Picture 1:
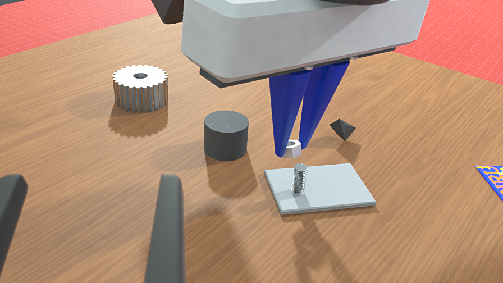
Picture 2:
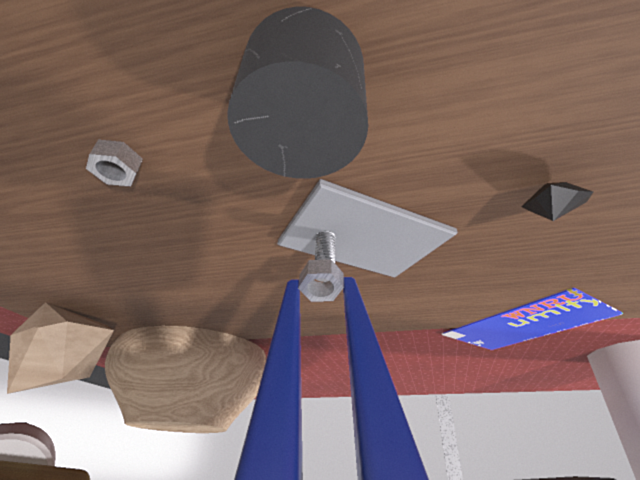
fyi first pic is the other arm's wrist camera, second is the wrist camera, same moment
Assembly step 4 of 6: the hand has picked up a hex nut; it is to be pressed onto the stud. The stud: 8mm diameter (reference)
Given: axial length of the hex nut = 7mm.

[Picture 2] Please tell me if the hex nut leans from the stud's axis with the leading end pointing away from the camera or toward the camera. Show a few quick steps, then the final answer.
If it were straight, the hex nut would be seen about 61° from end-on
It's seen about 44° from end-on
Its tail end leans 61 - 44 = 17° toward the camera, so its leading end points away from the camera
=> away
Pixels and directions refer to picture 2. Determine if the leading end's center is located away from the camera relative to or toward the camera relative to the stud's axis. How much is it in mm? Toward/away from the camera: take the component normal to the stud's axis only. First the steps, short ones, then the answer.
Picture 2: leading end at (321, 273), stud at (324, 277)
Picture 1: leading end at (289, 154), stud at (301, 167)
Let g be the gap along the axis, d the offset away from picture 2's camera, and s the offset to the right in picture 2
s ≈ -1.1 mm
In picture 2 it looks -1.3 mm out along the axis: 0.88 g + 0.47 d = -1.3
In picture 1 it looks 6.3 mm out along the axis: 0.82 g - 0.39 d + 0.42 s = 6.3
Solving: g = 3.7 mm, d = -9.6 mm
=> toward, 9.6 mm
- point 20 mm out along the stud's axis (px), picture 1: (305, 138)
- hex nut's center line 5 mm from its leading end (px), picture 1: (288, 146)
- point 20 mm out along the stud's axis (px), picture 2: (322, 330)
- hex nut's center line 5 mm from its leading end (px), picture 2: (320, 283)
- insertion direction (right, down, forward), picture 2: [0.03, -0.82, 0.58]
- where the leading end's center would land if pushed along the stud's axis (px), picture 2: (321, 263)
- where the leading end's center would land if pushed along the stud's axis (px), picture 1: (289, 159)
